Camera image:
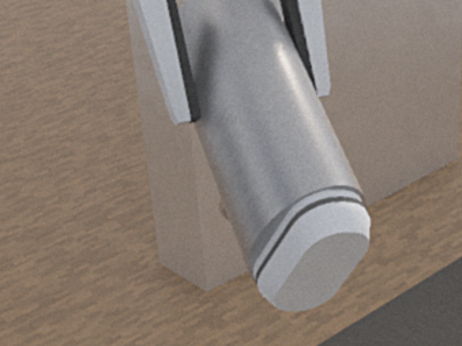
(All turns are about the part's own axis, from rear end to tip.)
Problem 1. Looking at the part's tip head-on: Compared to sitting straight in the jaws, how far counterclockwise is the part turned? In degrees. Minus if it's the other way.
-21.3
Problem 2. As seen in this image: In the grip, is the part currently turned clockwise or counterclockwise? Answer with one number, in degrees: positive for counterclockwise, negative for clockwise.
-21.3
